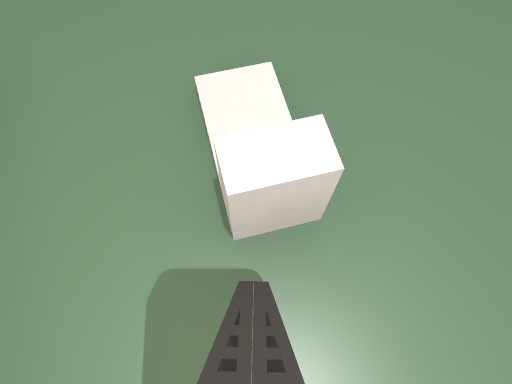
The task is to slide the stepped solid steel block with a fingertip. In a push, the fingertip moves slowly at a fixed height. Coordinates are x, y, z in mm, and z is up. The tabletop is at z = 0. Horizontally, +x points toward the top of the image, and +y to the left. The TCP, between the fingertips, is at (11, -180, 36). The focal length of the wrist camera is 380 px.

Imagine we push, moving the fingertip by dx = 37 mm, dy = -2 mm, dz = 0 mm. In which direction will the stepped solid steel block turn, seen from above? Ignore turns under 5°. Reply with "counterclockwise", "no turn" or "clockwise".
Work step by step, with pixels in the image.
The push goes from (253, 290) to (261, 174).
In the image, it goes mostly up.
The center of mass is at (263, 158). Projected to the push's height, it's at (264, 129).
The push's line passes through the center of mass.
Pushing up, through the center of mass, slides it with almost no turn.
Answer: no turn
